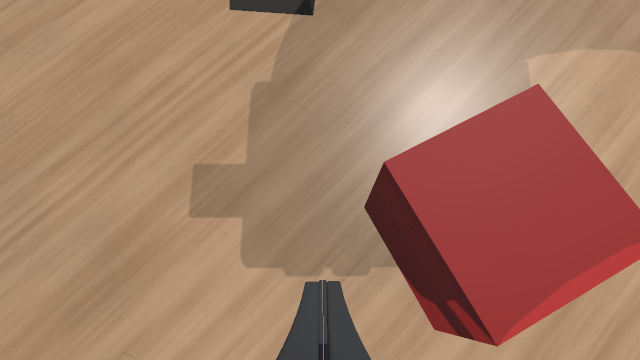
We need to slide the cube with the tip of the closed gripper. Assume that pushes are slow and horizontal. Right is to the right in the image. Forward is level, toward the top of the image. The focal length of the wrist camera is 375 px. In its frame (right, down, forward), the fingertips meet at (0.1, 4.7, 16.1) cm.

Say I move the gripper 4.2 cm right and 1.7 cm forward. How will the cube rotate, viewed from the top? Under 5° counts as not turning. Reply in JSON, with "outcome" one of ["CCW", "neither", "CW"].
{"outcome": "neither"}
